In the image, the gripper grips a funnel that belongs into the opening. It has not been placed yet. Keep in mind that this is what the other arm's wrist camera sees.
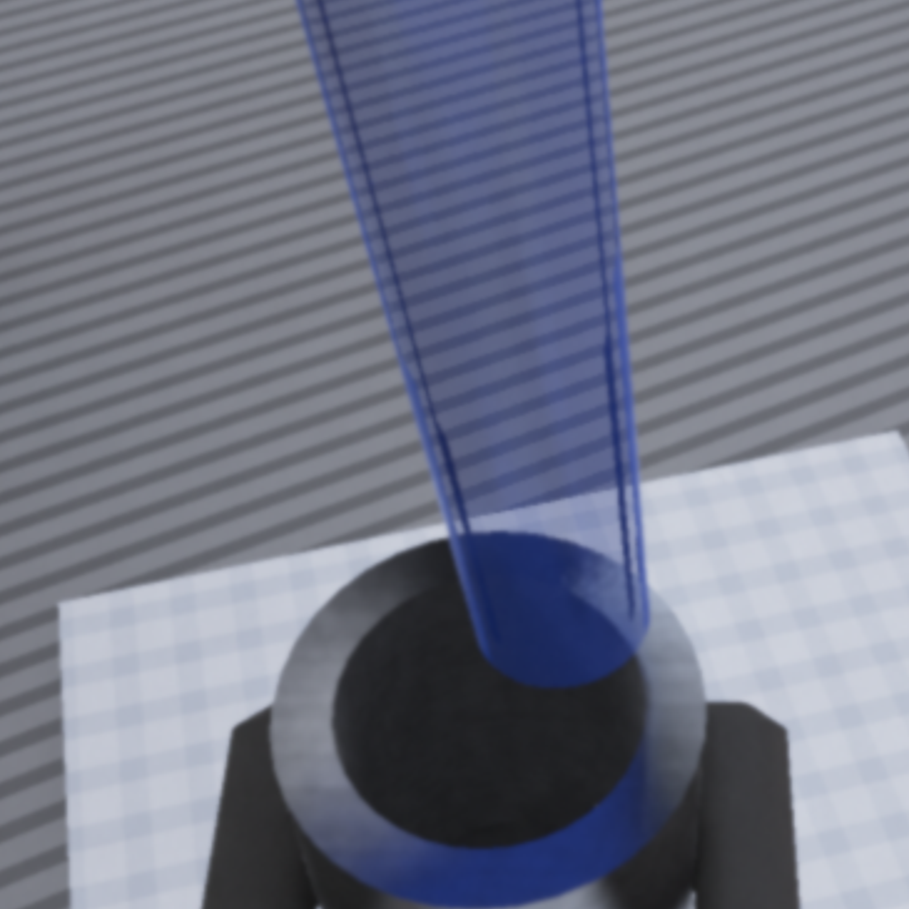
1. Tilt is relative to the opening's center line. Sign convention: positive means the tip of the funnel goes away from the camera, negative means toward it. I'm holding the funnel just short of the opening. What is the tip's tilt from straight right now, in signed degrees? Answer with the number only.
-6
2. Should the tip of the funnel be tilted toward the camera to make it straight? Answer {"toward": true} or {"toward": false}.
{"toward": false}
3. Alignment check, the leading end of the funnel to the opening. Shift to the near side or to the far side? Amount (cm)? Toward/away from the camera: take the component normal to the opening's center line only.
near side, 0.33 cm
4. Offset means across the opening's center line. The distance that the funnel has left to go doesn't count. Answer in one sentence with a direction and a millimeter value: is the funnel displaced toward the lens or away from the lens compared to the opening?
It is displaced 3.3 mm away from the lens.
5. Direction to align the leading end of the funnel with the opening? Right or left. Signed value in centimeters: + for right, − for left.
-0.45
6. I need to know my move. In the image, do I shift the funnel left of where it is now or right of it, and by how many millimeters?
Left of it, 4.5 mm
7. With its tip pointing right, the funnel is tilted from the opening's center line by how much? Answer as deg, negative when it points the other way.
5
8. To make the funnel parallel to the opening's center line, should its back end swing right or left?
right
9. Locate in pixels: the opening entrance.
(489, 703)
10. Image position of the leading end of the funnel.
(563, 617)
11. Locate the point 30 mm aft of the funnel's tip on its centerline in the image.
(482, 168)
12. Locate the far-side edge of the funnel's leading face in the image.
(557, 553)
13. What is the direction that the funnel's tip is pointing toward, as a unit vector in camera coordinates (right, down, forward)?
[0.09, 0.73, 0.68]
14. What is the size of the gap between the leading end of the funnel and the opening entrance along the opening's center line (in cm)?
0.29 cm
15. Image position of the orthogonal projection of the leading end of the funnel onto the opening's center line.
(486, 675)
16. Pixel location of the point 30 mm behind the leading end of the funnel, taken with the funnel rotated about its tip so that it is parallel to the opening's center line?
(543, 210)
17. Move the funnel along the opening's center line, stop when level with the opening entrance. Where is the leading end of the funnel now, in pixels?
(564, 646)
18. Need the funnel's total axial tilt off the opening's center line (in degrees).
8°
